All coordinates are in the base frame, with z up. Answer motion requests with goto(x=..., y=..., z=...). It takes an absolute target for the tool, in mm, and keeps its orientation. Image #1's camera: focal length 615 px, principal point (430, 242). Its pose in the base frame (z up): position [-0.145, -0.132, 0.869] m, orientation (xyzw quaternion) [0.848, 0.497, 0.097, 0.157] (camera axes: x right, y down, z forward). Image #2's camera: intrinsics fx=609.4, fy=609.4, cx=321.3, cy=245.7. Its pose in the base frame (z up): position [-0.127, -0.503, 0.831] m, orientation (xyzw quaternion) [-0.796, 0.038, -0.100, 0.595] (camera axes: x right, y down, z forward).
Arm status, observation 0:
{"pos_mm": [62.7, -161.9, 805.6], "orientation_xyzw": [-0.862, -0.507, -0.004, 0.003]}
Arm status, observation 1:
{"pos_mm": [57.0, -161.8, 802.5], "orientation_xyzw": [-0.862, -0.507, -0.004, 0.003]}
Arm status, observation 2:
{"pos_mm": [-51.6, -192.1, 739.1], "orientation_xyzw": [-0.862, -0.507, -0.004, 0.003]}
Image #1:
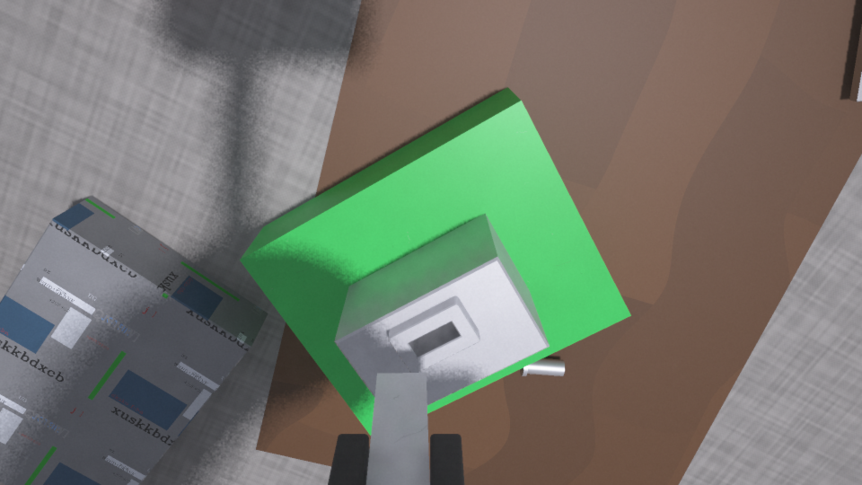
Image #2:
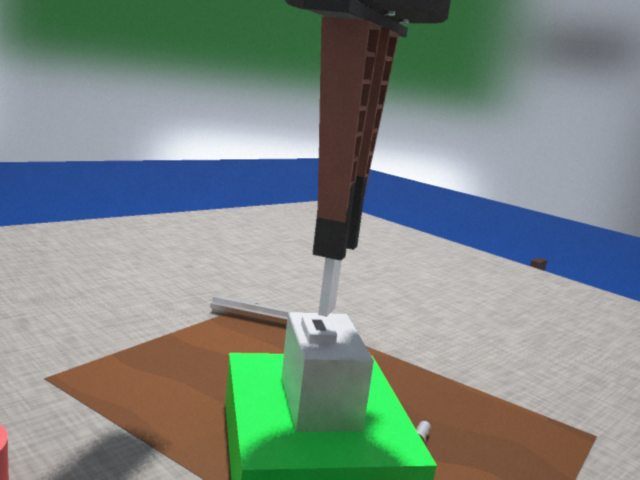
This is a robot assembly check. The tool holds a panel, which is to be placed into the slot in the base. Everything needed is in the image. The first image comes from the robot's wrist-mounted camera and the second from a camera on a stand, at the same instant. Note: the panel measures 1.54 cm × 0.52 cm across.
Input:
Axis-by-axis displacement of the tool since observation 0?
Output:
[-114.3, -30.2, -66.5]

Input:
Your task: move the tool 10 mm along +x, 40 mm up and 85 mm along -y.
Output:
goto(x=-41.6, y=-277.1, z=779.1)
